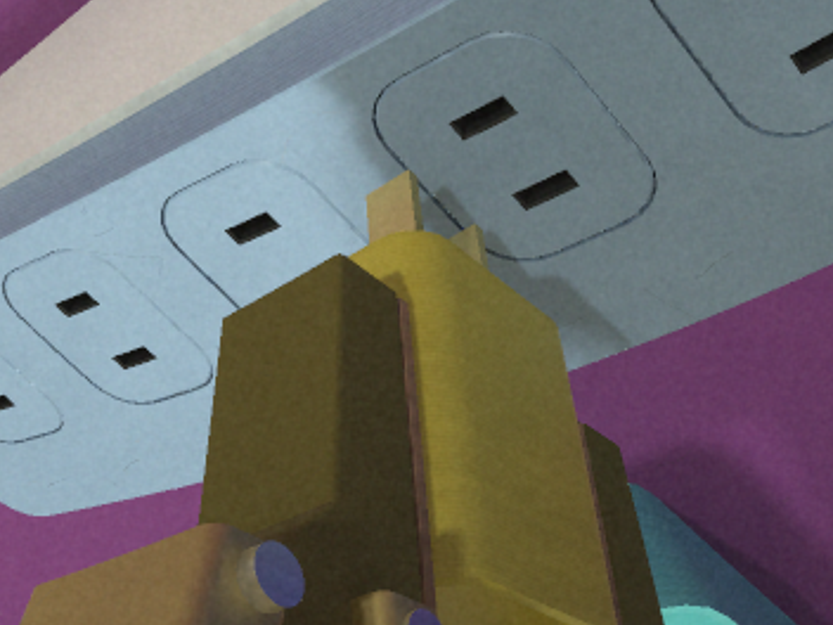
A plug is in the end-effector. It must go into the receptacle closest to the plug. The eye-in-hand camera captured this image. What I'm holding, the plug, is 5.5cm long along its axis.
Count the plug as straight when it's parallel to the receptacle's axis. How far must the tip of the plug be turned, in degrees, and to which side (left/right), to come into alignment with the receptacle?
16 degrees, right
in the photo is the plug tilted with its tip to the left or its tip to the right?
left
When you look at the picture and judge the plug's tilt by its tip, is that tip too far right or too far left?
The tip is too far left.
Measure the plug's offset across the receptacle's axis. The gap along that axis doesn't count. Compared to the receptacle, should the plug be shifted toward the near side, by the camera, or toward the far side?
Toward the near side, 7.6 mm.
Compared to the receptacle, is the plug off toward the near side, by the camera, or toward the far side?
Toward the far side, 7.6 mm.
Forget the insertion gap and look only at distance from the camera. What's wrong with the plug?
Too far from the camera.
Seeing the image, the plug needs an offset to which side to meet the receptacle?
The right
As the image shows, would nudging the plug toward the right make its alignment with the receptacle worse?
No
